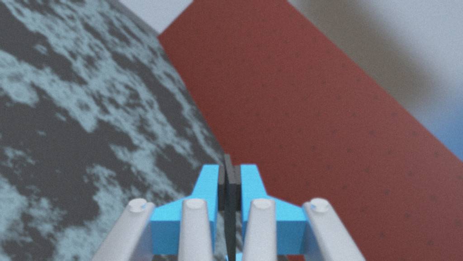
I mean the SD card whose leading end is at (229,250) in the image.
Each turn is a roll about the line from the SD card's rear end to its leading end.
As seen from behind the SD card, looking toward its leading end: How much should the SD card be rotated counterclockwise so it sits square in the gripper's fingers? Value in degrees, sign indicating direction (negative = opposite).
-5.5
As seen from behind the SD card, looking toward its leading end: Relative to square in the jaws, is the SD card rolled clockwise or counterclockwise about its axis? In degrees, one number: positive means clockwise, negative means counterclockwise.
-5.5
